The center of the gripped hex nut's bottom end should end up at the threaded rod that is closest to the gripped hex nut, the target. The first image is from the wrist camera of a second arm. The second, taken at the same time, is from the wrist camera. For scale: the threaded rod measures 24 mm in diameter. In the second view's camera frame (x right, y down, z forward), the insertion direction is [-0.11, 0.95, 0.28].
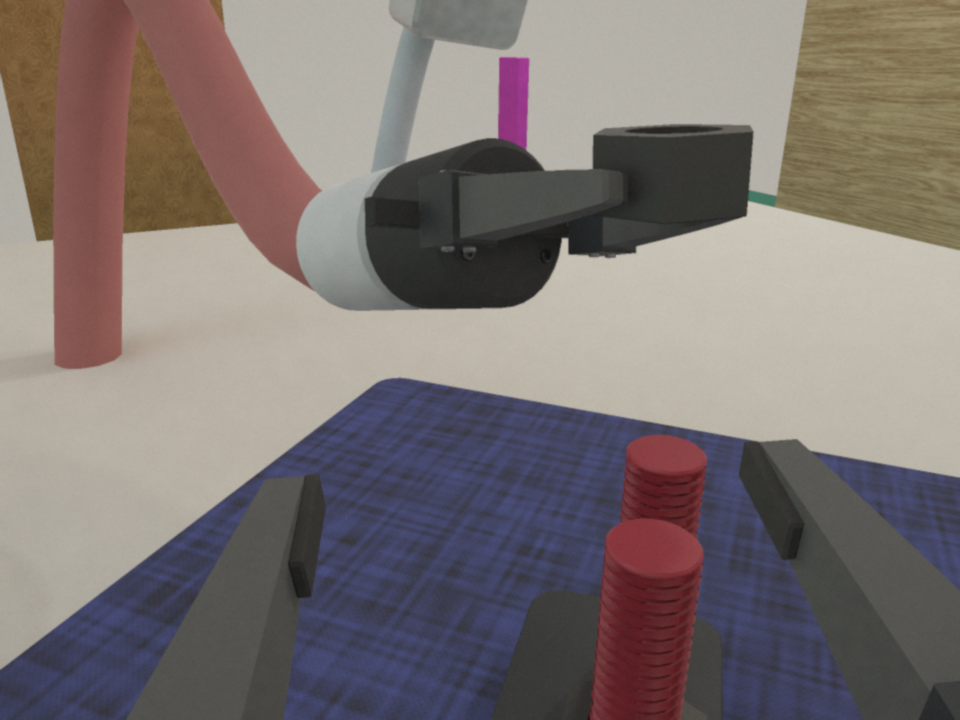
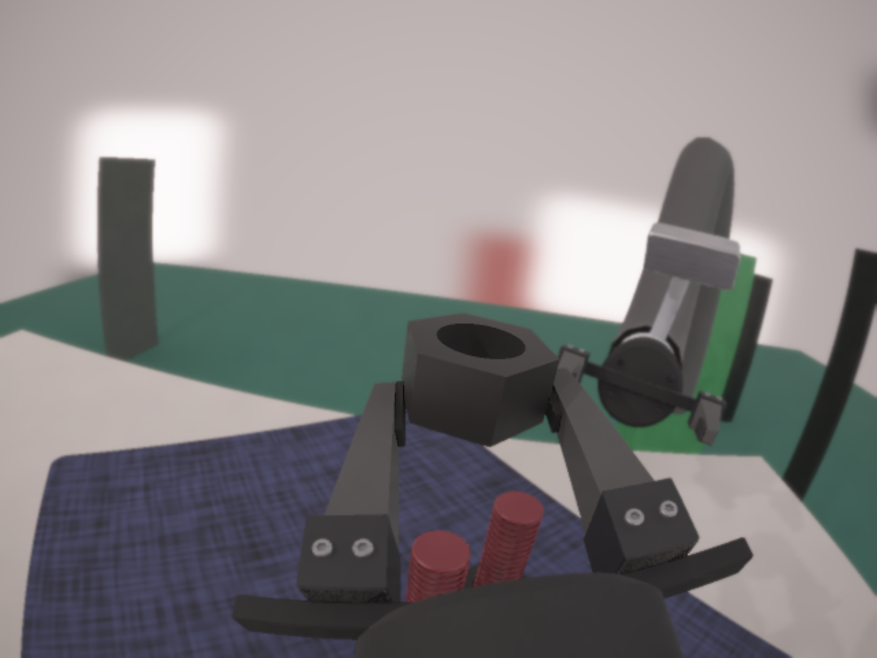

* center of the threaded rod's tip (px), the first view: [666, 452]
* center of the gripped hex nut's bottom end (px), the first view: [669, 209]
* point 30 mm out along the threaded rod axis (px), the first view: [677, 358]
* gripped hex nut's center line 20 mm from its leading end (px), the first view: [673, 131]
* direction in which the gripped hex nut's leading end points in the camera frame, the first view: [0.04, 0.94, 0.35]
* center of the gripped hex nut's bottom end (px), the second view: [469, 403]
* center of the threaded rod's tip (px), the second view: [441, 549]
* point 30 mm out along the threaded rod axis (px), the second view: [451, 492]
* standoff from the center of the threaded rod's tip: 70 mm
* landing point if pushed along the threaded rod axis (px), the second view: [442, 564]
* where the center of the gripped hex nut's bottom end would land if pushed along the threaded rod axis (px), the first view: [645, 441]
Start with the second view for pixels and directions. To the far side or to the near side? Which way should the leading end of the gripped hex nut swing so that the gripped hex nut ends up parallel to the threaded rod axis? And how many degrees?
near side, 3°
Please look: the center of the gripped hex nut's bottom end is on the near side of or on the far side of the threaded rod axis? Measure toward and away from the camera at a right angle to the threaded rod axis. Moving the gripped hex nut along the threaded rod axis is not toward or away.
near side
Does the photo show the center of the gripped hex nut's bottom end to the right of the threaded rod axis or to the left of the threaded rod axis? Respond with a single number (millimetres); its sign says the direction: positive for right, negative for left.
1
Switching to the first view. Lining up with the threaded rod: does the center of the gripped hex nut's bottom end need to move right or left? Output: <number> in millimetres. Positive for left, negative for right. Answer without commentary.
-6
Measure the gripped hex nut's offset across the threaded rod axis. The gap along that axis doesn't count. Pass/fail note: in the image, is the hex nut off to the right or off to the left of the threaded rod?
Off to the left
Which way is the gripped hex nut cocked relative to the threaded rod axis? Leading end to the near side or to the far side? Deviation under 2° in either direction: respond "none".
none
